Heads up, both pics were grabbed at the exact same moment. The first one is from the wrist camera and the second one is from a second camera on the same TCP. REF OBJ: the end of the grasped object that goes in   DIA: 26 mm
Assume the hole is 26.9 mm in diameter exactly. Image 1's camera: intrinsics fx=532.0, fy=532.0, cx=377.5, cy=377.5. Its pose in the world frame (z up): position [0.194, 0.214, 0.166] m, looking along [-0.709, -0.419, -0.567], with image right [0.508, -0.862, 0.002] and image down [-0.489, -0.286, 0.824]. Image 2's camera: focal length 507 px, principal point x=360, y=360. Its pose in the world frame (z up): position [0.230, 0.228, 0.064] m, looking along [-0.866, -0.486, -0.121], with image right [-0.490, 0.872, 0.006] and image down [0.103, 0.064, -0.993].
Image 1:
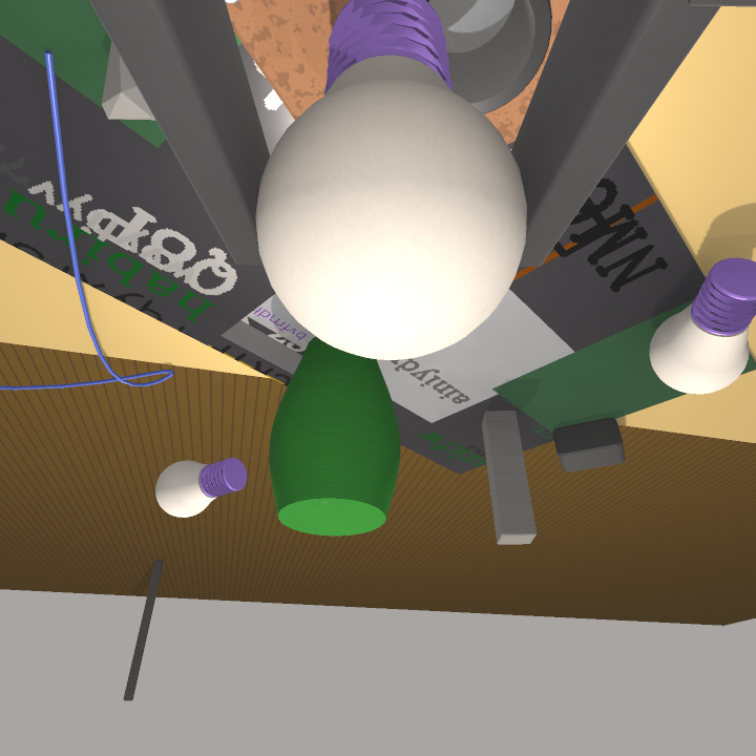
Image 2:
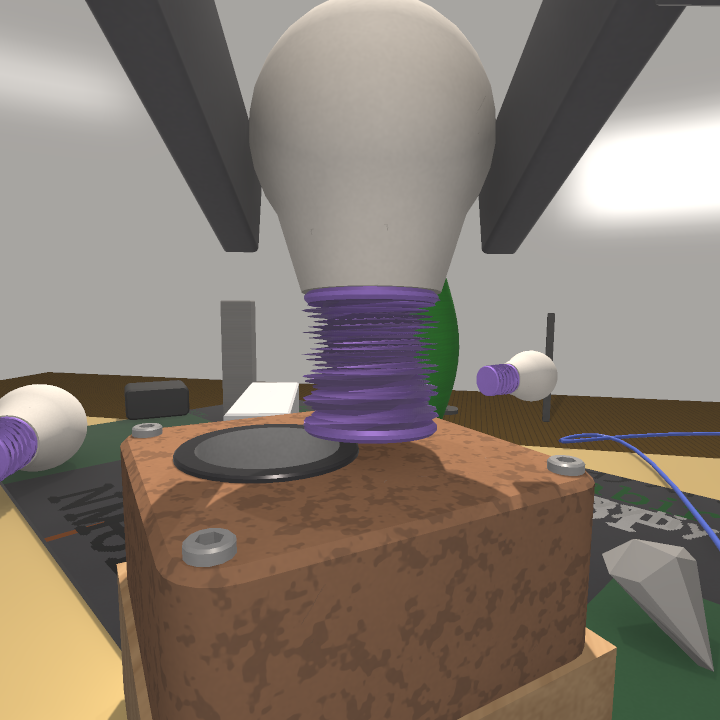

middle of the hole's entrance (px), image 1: x=473, y=44
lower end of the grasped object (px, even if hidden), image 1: x=387, y=48
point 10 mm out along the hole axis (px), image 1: x=478, y=66
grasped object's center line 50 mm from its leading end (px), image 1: x=390, y=210
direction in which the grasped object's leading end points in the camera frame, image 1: [0.00, -0.87, 0.49]
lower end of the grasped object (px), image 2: x=370, y=431
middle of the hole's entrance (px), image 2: x=268, y=445
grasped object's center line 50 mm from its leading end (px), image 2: x=371, y=163
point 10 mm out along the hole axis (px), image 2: x=267, y=393
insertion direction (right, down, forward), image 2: [-0.01, 0.99, 0.12]
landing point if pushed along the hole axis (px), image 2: x=370, y=446
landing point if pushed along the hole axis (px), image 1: x=387, y=41
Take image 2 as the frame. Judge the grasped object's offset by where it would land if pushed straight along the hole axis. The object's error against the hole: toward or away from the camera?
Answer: Toward
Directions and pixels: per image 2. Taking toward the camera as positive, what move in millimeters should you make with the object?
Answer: -1.6 mm
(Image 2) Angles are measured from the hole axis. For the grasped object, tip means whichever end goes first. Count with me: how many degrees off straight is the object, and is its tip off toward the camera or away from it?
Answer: 5 degrees, toward the camera.
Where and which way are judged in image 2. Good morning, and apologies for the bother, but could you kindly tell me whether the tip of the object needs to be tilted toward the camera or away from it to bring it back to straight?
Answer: Away
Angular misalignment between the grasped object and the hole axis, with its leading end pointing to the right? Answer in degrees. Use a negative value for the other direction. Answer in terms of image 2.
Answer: 0
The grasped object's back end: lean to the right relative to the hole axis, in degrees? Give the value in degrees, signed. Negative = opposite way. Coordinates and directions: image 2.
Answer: 0
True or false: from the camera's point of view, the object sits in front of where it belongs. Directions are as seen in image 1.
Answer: True
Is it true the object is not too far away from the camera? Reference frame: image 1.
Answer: Yes
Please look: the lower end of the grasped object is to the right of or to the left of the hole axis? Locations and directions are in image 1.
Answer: left
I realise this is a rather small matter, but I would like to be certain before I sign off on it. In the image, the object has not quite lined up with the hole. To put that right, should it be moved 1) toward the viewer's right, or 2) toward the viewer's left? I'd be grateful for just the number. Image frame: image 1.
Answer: 1
